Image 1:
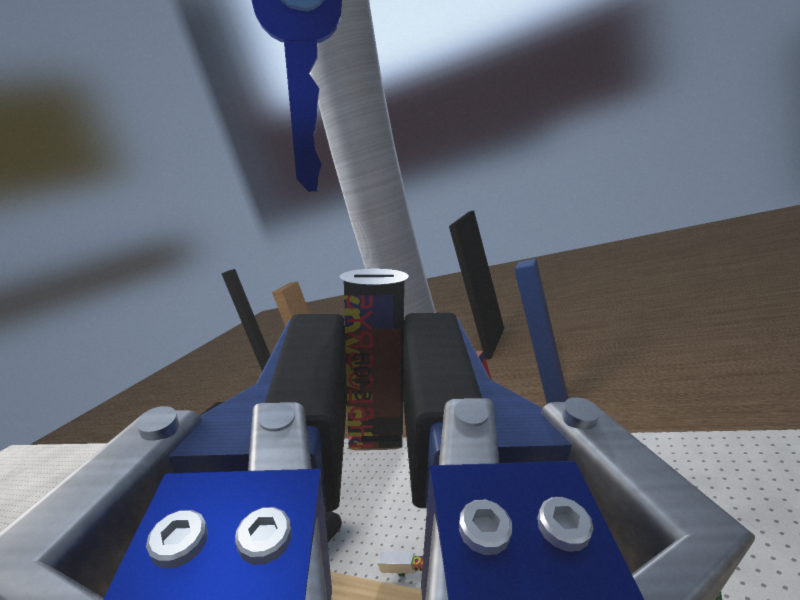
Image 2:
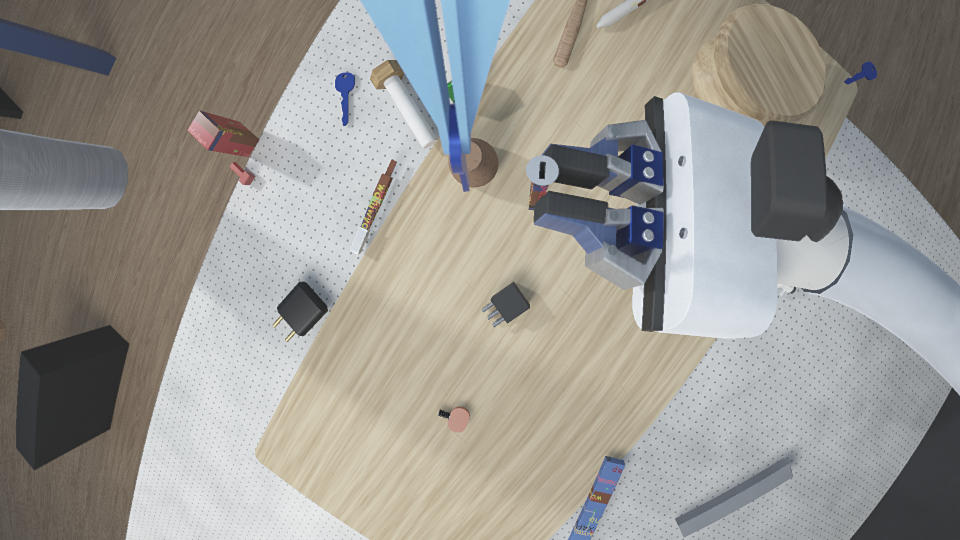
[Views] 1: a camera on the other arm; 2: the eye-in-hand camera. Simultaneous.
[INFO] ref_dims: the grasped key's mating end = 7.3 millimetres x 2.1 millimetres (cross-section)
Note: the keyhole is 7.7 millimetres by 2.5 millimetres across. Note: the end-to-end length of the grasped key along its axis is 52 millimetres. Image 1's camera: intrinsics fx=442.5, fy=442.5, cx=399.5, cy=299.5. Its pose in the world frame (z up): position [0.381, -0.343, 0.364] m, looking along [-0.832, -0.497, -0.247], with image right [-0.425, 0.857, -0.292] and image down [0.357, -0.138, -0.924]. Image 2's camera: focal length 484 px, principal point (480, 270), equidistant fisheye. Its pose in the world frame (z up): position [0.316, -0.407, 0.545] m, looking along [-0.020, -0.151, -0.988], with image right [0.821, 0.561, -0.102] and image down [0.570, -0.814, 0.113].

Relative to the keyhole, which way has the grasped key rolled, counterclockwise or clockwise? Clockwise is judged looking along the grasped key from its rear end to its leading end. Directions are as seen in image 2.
Counterclockwise
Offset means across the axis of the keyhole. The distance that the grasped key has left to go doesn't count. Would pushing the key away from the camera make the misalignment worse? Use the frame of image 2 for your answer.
No
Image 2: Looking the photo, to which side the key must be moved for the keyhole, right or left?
Right
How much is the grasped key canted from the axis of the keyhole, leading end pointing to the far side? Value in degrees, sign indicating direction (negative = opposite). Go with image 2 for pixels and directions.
2
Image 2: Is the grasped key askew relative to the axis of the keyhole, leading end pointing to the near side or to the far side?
Far side
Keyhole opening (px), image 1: (374, 276)
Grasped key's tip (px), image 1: (313, 191)
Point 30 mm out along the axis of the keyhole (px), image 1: (372, 109)
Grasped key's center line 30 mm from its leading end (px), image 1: (301, 54)
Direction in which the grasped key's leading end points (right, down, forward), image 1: [0.03, 0.96, 0.28]
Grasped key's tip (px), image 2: (466, 184)
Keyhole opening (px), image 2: (542, 170)
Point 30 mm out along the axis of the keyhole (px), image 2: (549, 137)
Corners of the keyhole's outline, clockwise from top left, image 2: (539, 161), (545, 161), (544, 179), (538, 178)
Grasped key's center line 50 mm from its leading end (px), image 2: (455, 126)
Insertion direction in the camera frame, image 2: [0.04, 0.18, 0.98]
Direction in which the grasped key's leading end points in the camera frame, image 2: [0.04, 0.15, 0.99]
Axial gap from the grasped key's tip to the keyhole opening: 15 mm
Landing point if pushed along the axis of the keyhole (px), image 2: (469, 197)
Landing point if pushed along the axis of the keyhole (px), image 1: (315, 251)
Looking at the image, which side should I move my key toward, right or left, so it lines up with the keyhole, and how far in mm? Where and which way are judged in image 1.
Right, 13 mm
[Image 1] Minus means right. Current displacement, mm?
13 mm
